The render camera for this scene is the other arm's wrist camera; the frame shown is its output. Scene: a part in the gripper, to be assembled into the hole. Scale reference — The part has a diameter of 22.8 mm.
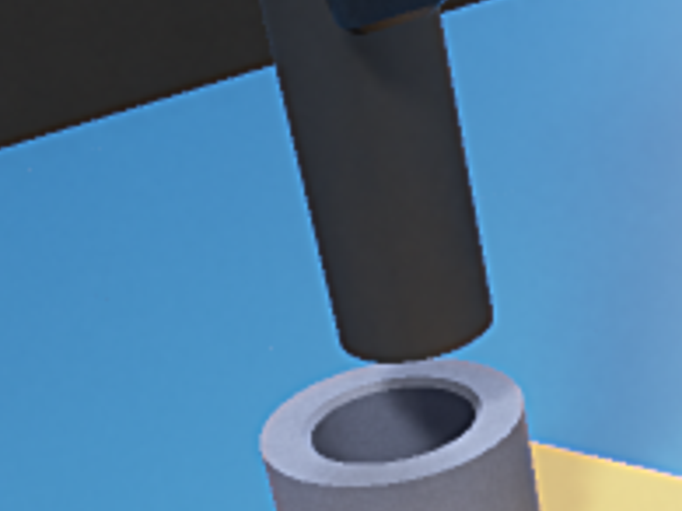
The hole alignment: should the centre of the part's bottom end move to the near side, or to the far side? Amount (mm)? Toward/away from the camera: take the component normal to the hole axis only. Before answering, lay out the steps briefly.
Tip at (416, 327), hole at (391, 418)
Gap along the axis ≈ 12.3 mm
Pushed straight in, it lands at (431, 403)
Its miss has a component of 7.8 px to the far side
Scale that way ≈ 3.01 px/mm
Offset = 7.8 / 3.01 = 2.6 mm
=> Near side, 2.6 mm
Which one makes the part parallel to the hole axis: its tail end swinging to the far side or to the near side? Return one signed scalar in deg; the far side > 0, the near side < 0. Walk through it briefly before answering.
If it were straight, the part would be seen about 66° from end-on
It's seen about 66° from end-on
Its tail end leans 66 - 66 = 0°
=> 0
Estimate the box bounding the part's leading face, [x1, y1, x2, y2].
[339, 292, 493, 363]
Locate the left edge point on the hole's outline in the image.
(308, 434)
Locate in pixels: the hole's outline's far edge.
(385, 383)
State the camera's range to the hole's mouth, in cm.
27.6 cm
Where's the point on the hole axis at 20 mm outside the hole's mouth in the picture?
(365, 292)
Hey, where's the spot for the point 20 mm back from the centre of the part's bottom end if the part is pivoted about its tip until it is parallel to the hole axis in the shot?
(391, 193)
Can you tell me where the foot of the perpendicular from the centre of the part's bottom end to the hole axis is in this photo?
(375, 342)
